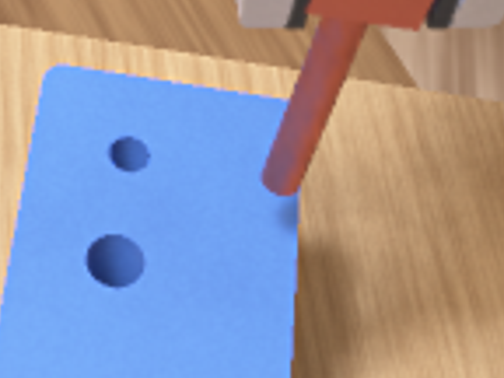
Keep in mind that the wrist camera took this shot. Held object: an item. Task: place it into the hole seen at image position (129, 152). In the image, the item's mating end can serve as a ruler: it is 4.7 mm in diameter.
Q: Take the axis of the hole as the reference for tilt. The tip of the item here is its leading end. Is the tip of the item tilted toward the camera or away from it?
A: toward

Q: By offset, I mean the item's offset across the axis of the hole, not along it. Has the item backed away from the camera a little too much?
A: No

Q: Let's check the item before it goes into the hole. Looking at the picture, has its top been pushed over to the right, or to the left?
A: Right

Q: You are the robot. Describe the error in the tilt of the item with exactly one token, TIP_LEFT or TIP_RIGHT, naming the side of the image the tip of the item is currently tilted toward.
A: TIP_LEFT

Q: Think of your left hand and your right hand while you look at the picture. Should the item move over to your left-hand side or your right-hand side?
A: It should move over to the left-hand side.

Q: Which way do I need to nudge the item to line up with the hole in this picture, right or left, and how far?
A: Left, 18 mm
